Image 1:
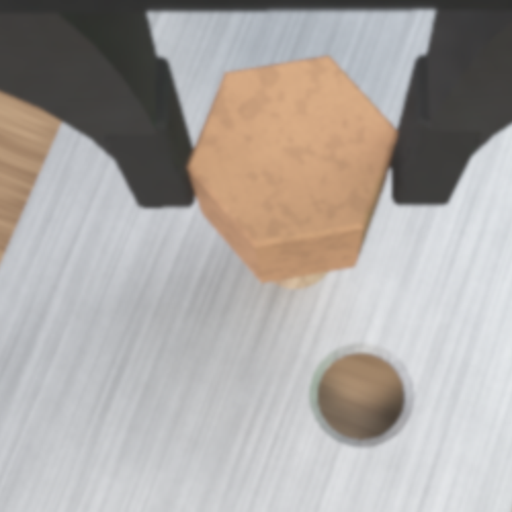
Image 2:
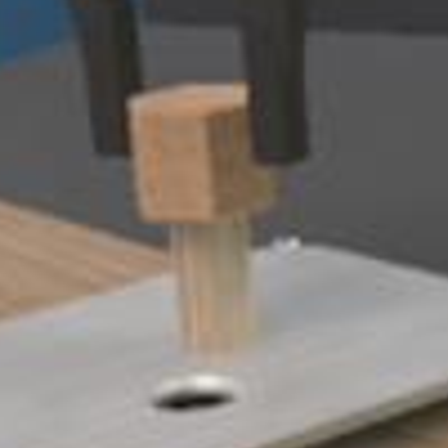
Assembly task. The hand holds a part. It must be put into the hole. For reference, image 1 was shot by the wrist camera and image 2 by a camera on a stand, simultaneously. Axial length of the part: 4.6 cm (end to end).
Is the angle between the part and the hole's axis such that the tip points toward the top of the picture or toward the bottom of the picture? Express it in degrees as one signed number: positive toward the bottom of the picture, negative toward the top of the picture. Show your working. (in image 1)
Tip at (295, 248)
30 mm back along its center line: (294, 190)
If it were straight, that would be at (295, 190)
The difference has a component of 0.4 px toward the top of the picture
At about 6.73 px/mm, that's 0.4 / 6.73 = 0.1 mm
Its top leans asin(0.1 / 30) = 0° that way
Answer: 0
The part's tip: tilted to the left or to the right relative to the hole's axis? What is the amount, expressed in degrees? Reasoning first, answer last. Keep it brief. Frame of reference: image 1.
Tip at (295, 248)
30 mm back along its center line: (294, 190)
If it were straight, that would be at (295, 190)
The difference has a component of 1.0 px to the left
At about 7.05 px/mm, that's 1.0 / 7.05 = 0.1 mm
Its top leans asin(0.1 / 30) = 0° that way
Answer: 0°
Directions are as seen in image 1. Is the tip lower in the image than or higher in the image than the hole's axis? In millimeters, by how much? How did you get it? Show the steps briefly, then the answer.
Tip at (295, 248), hole at (361, 394)
Gap along the axis ≈ 0.2 mm
Pushed straight in, it lands at (295, 248)
Its miss has a component of 146.1 px toward the top of the picture
Scale that way ≈ 5.75 px/mm
Offset = 146.1 / 5.75 = 25.4 mm
Answer: higher, 25.4 mm
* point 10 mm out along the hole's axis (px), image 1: (366, 387)
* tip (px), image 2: (219, 342)
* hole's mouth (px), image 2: (192, 393)
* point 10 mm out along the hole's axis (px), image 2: (187, 339)
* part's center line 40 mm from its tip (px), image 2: (198, 131)
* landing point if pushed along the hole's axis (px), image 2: (219, 343)
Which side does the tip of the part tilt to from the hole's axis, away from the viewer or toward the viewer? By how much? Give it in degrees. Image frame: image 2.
0°
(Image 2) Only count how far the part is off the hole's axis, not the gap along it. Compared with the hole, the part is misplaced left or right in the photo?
Right
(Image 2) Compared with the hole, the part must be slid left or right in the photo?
Left
